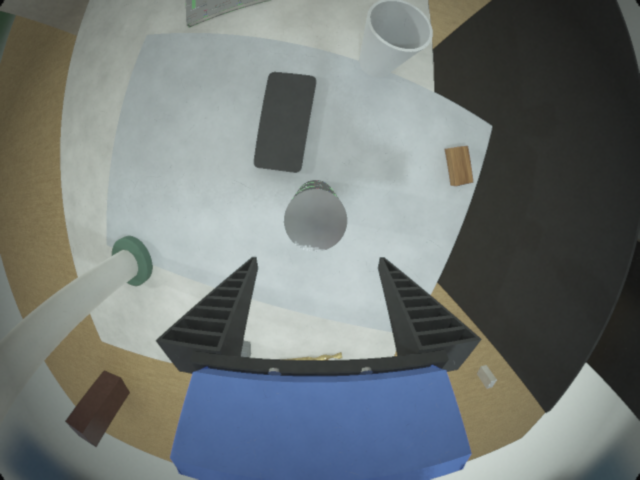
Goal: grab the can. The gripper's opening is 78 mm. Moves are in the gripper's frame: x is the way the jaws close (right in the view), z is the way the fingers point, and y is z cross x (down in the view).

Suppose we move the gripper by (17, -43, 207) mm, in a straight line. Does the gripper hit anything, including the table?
Yes
